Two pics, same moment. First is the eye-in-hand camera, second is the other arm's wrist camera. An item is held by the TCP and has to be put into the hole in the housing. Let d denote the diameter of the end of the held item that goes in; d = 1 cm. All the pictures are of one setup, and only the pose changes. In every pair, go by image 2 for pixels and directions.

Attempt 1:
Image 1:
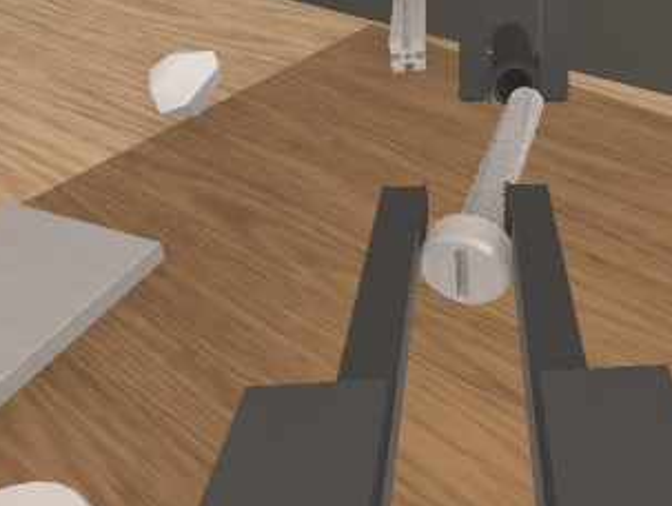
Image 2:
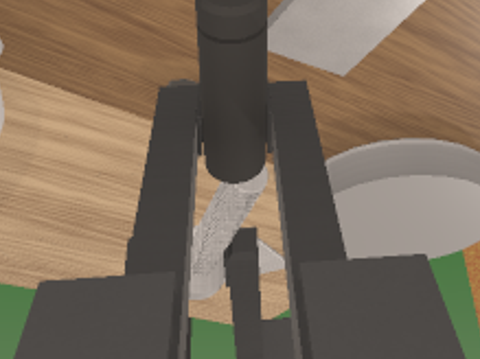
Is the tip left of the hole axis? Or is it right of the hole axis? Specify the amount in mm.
right, 3.1 mm
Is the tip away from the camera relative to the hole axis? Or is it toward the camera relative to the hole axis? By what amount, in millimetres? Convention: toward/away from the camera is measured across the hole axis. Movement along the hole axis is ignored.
away, 2.1 mm
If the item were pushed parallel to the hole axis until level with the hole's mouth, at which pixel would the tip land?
(248, 151)

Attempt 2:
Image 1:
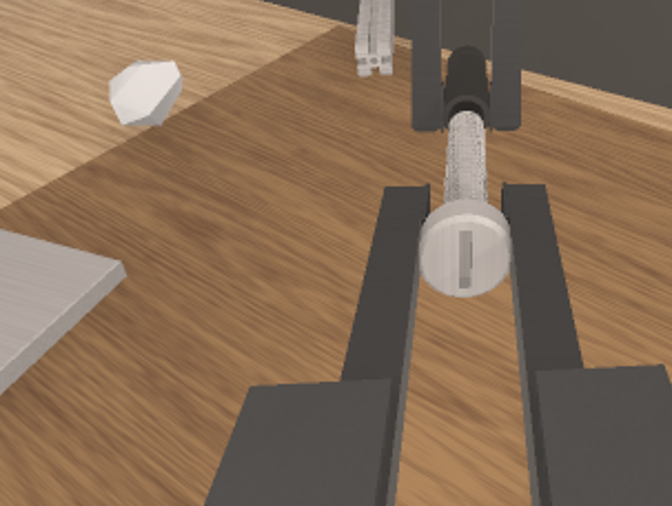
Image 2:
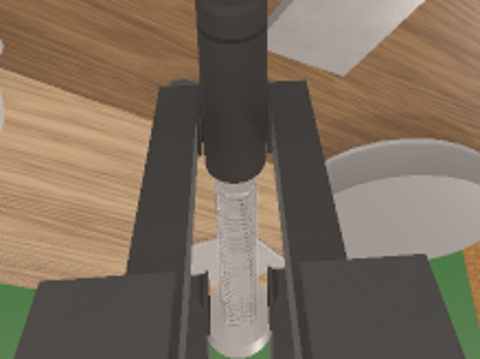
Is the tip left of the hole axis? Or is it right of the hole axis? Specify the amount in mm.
0.0 mm
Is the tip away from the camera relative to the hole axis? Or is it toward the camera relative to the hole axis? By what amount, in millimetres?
0.0 mm
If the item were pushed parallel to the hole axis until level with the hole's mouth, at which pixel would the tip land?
(235, 159)

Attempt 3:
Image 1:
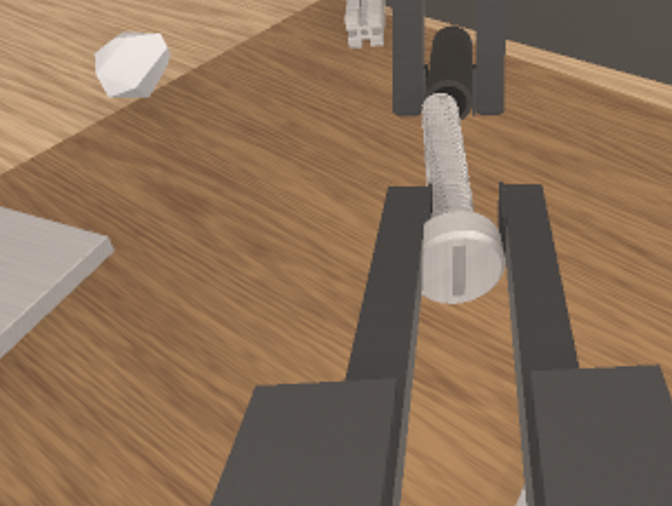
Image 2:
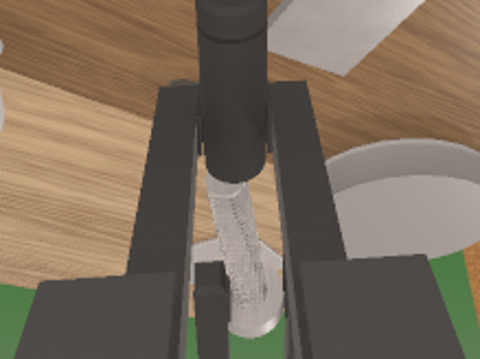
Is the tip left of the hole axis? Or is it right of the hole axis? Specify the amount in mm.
left, 2.3 mm
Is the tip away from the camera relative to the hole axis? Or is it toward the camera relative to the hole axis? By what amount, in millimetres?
toward, 0.9 mm
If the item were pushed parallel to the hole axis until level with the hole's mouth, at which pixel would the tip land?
(225, 163)

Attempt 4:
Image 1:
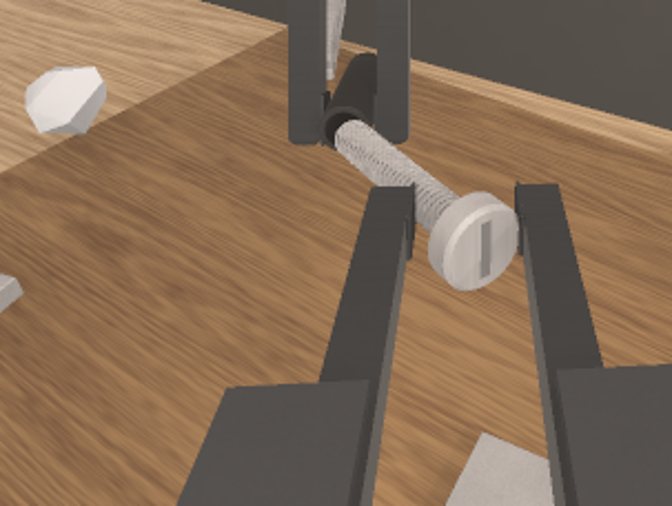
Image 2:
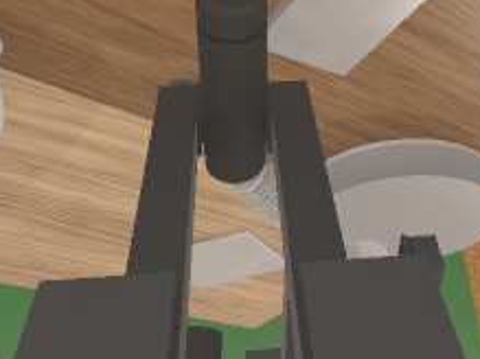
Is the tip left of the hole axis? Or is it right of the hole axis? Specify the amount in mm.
right, 2.6 mm
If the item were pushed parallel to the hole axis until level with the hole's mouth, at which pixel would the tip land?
(246, 159)

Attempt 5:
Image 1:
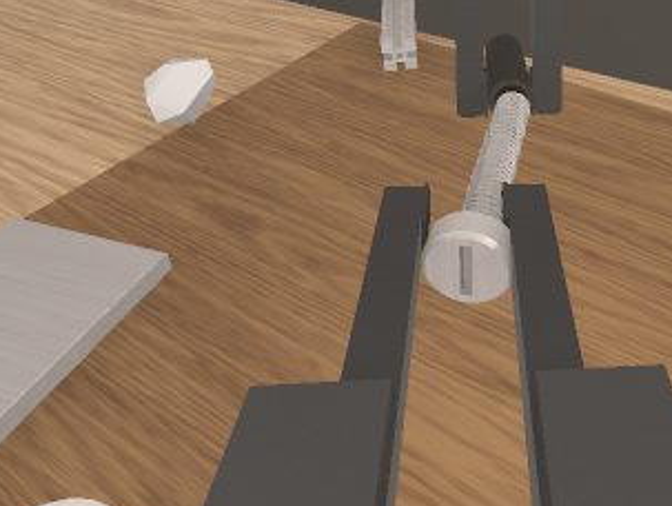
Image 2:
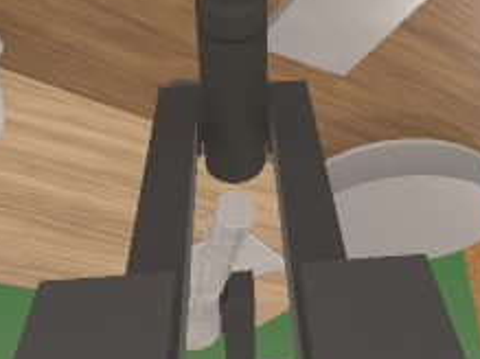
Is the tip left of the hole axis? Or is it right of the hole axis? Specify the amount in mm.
left, 0.1 mm
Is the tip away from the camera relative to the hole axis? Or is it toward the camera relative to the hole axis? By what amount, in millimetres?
toward, 3.6 mm
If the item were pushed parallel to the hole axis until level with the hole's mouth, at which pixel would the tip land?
(235, 172)

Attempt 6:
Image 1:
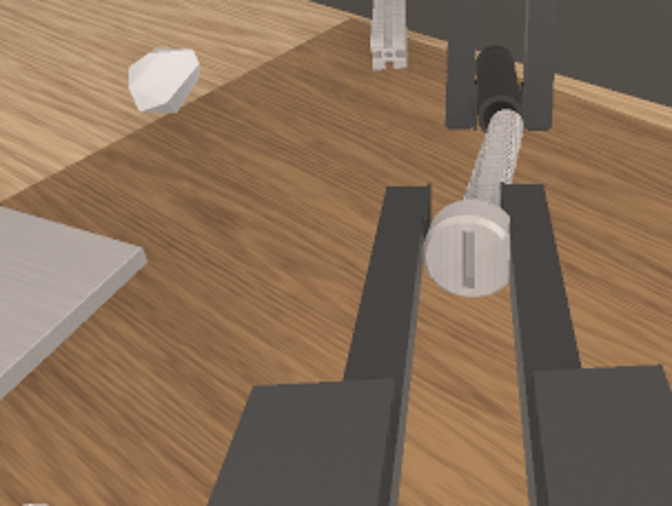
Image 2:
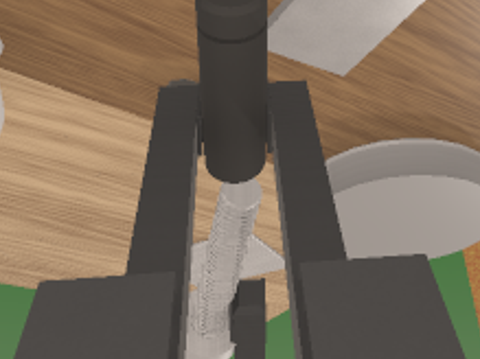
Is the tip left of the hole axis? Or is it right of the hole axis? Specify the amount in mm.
right, 1.3 mm
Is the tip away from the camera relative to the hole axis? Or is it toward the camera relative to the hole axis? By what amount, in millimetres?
toward, 1.6 mm
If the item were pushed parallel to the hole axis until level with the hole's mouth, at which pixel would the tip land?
(241, 164)
